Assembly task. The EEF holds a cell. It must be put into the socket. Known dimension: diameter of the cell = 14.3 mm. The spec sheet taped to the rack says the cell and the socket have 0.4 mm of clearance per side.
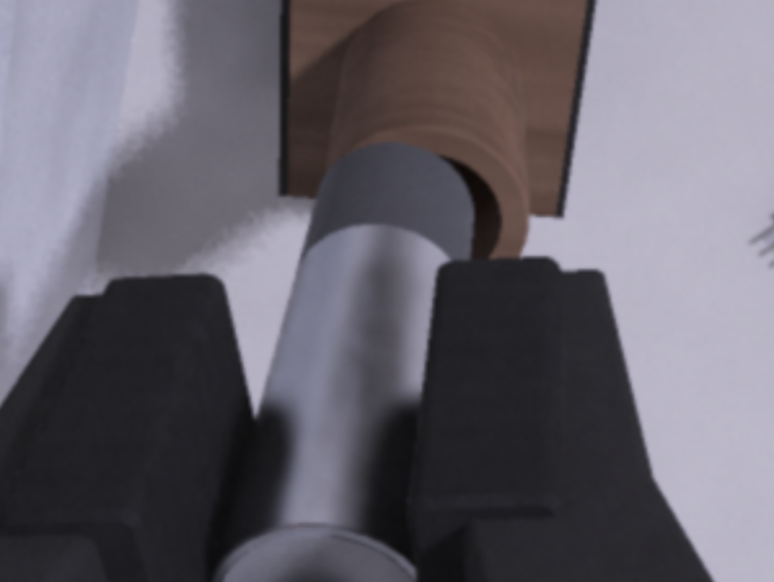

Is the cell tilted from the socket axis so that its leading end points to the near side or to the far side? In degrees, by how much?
1° to the far side
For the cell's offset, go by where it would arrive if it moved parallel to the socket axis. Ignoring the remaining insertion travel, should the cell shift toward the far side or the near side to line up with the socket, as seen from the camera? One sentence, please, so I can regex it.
It should shift toward the far side.
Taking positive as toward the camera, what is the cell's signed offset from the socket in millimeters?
+4.9 mm
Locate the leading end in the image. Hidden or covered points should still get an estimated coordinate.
(395, 211)
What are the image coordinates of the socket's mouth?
(424, 222)
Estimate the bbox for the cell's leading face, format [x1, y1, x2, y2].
[317, 140, 473, 277]
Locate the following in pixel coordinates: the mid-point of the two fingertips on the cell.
(351, 395)
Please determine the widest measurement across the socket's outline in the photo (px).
155
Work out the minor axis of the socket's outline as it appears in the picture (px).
132
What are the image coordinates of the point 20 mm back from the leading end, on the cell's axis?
(372, 336)
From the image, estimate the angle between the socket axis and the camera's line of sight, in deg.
31
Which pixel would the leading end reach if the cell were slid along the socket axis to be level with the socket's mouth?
(398, 175)
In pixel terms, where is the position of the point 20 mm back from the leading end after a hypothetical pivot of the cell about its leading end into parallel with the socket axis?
(383, 340)
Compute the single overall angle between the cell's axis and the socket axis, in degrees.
3
